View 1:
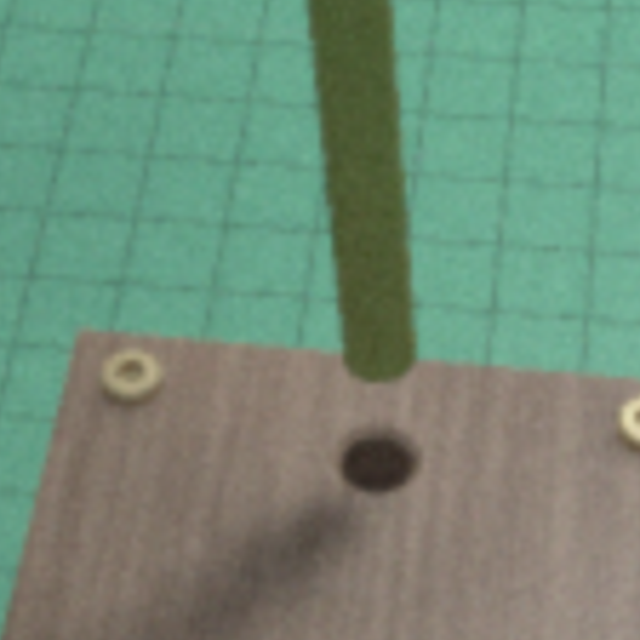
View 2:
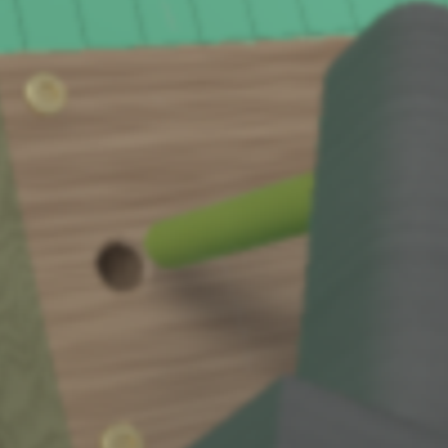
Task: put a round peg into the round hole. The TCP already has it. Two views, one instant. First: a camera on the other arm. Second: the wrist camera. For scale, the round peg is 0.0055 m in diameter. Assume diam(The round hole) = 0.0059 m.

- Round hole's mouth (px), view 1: [376, 459]
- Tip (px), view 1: [380, 357]
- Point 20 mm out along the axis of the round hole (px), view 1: [381, 276]
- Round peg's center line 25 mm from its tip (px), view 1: [356, 81]
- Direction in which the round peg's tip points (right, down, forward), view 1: [0.10, 0.61, 0.79]
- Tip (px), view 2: [167, 244]
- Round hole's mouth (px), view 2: [123, 266]
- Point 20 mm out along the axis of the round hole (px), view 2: [202, 228]
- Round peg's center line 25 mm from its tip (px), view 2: [275, 213]
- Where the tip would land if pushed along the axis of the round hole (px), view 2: [123, 265]
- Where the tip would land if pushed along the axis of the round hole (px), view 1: [377, 460]

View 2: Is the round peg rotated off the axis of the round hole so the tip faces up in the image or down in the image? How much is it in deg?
Up, 4°

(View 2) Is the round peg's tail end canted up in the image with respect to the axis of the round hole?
No

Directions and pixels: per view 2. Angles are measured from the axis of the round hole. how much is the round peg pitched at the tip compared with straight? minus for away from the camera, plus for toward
-4°

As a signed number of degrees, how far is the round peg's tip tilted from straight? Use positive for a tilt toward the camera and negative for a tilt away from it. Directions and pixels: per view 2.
-4°

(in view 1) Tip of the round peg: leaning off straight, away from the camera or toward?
Toward

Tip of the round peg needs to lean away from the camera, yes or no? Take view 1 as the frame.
Yes
